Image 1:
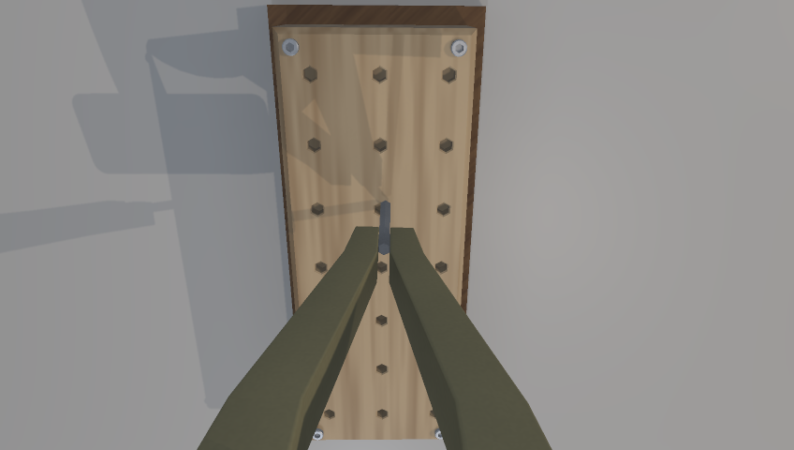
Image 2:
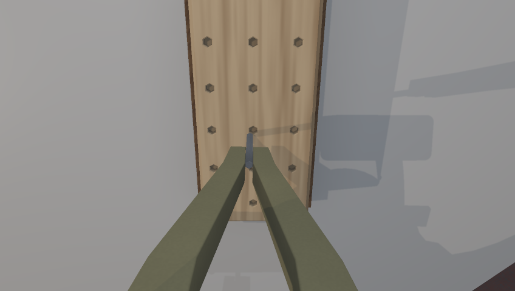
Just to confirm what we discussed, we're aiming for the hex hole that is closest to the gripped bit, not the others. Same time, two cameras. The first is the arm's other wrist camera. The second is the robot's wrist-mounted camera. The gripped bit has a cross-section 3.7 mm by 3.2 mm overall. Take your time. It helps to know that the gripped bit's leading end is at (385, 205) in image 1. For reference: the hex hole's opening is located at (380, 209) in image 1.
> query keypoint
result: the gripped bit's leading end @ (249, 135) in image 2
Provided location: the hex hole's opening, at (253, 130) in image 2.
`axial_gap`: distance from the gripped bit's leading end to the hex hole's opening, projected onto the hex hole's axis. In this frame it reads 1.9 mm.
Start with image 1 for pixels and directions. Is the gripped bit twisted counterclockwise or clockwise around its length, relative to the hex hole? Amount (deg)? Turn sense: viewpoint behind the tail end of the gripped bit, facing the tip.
2° clockwise
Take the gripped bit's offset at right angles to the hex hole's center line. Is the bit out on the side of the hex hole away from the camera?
No
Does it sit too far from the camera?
No.
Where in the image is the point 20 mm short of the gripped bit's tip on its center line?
(384, 229)
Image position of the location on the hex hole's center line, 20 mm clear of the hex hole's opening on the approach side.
(379, 233)
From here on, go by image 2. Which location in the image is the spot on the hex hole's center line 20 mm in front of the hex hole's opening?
(253, 145)
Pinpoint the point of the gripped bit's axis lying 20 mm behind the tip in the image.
(249, 151)
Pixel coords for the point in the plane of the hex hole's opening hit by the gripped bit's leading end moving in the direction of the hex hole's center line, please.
(249, 134)
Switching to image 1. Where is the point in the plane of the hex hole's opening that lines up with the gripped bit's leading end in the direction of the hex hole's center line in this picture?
(385, 203)
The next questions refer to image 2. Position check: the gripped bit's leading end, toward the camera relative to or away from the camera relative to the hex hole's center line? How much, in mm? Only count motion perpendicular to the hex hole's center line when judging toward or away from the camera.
2.3 mm away
